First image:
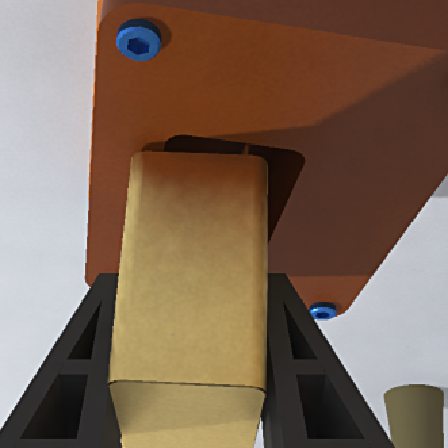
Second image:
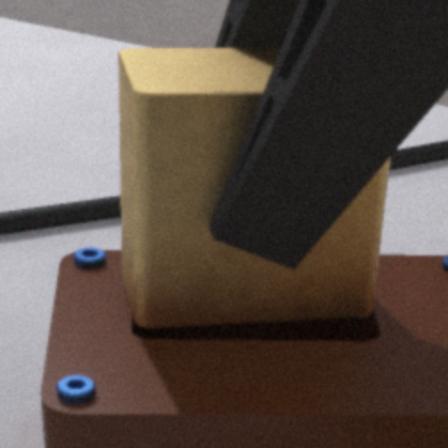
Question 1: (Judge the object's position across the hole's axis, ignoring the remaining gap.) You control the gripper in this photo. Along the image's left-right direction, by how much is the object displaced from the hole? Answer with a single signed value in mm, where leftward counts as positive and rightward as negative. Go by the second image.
+2 mm

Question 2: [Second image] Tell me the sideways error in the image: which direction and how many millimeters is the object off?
Left, 2 mm

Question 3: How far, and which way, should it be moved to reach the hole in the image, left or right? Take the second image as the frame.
2 mm right

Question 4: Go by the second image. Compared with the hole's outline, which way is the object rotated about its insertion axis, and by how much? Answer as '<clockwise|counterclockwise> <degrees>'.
counterclockwise 9

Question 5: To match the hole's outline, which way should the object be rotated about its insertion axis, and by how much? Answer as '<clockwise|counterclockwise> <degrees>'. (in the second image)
clockwise 9

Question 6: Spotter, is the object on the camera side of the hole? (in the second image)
No

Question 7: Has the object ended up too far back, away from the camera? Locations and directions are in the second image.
Yes

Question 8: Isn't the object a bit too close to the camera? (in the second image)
No
